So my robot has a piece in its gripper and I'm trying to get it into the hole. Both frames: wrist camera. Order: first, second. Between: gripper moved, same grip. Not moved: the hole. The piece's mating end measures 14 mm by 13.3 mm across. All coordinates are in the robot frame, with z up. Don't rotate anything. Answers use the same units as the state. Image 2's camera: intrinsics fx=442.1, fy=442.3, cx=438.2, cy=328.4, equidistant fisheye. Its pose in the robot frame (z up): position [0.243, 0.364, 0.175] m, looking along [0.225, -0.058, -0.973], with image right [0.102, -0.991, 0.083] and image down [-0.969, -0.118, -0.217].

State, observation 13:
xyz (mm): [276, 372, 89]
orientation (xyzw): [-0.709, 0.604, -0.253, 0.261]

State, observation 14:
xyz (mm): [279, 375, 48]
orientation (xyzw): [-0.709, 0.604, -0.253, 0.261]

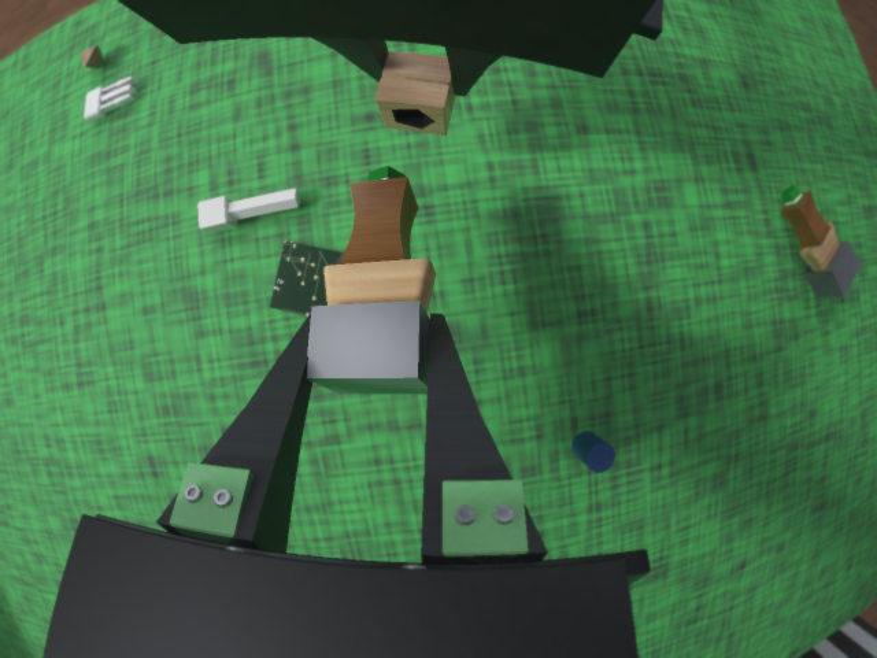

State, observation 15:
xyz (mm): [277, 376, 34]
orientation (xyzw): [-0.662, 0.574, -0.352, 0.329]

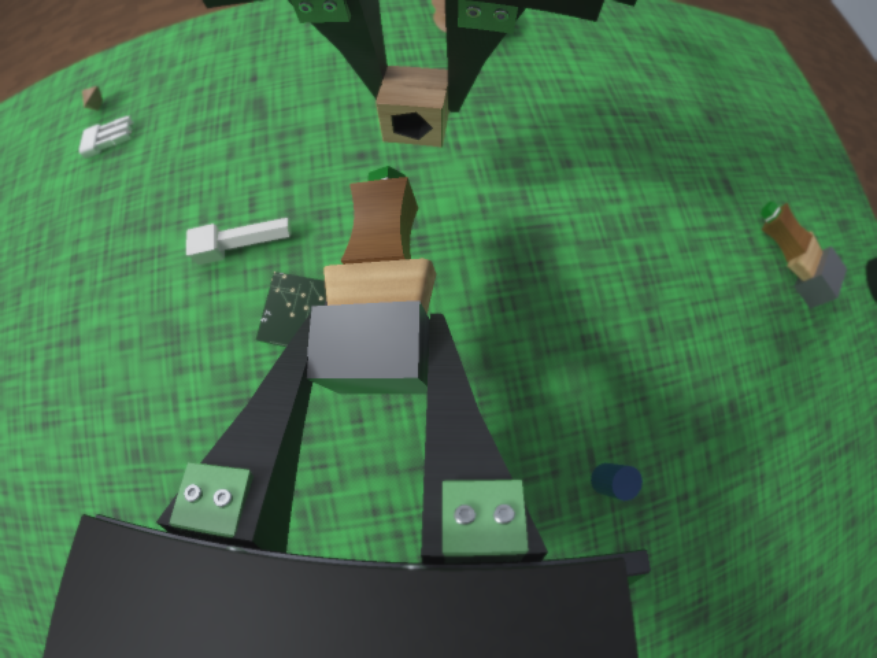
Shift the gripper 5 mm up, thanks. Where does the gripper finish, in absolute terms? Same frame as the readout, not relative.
[277, 376, 39]
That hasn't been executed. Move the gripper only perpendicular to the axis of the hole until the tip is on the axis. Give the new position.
[277, 372, 36]
